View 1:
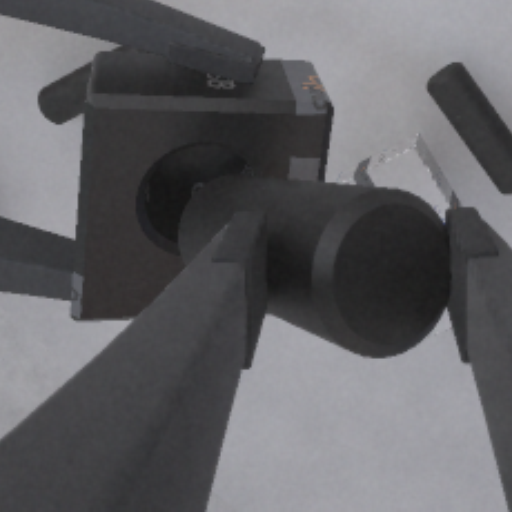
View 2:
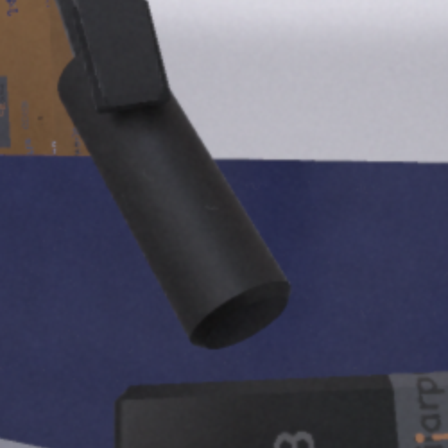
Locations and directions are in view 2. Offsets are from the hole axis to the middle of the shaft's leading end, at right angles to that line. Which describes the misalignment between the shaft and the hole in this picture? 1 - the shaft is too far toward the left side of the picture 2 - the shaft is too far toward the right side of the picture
1
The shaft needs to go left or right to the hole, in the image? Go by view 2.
Right
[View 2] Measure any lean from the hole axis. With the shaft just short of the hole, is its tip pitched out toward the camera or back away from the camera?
Out toward the camera
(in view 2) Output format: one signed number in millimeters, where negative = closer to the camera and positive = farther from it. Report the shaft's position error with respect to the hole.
4.5
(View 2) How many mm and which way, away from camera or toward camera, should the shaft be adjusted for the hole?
4.5 mm toward the camera.
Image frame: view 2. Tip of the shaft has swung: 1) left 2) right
2
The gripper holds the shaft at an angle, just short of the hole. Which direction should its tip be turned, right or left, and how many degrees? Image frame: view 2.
Left, 26.3 degrees
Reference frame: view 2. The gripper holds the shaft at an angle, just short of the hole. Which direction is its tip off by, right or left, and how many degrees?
Right, 26.3 degrees
